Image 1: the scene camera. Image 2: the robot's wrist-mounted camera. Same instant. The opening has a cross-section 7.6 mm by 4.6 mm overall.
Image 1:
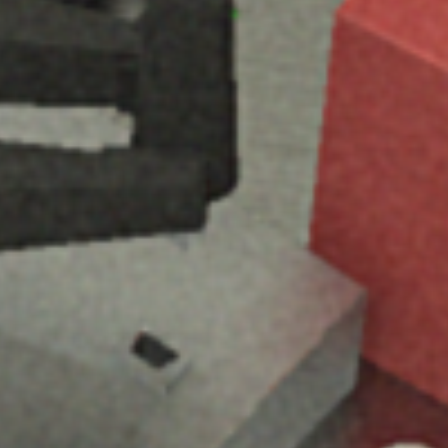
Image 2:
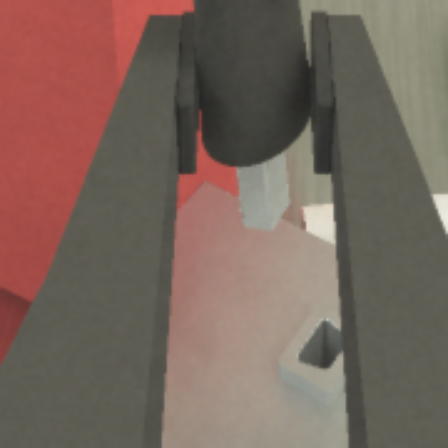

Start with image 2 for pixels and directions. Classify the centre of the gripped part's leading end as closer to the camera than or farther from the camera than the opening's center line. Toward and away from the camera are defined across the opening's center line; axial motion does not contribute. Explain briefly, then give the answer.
Image 2: tip at (268, 211), opening at (324, 345)
Image 1: tip at (180, 235), opening at (152, 350)
Let g be the gap along the axis, d the offset away from image 2's camera, and s the offset to the right in image 2
s ≈ -7.5 mm
In image 2 it looks 15.2 mm out along the axis: 0.61 g + 0.79 d + 0.03 s = 15.2
In image 1 it looks 3.4 mm across the axis (right is positive): 0.99 d - 0.1 s = 3.4
Solving: g = 21.8 mm, d = 2.7 mm
Answer: Farther
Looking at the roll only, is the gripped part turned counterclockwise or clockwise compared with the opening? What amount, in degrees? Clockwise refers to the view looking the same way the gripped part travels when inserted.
4 degrees counterclockwise
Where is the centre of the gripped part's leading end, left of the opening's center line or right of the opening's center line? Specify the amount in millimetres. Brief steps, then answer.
Tip at (268, 211), opening at (324, 345)
Gap along the axis ≈ 21.7 mm
Pushed straight in, it lands at (269, 327)
Its miss has a component of 54.2 px left
Scale that way ≈ 7.23 px/mm
Offset = 54.2 / 7.23 = 7.5 mm
Answer: 7.5 mm left
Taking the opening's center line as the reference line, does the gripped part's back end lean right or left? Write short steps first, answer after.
Tip at (268, 211)
30 mm back along its center line: (249, 31)
If it were straight, that would be at (265, 28)
The difference has a component of 15.8 px left
At about 8.21 px/mm, that's 15.8 / 8.21 = 1.9 mm
Its back end leans asin(1.9 / 30) = 4° that way, so its tip points right
Answer: Left
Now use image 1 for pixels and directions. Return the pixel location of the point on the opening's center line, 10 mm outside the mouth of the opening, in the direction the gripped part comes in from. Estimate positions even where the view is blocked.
(154, 315)
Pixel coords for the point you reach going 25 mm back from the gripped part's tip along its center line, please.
(185, 128)
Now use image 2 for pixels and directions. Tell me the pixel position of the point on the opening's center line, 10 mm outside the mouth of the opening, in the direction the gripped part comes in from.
(324, 293)
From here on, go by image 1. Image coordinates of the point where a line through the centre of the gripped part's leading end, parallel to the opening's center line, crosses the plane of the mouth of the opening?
(176, 314)
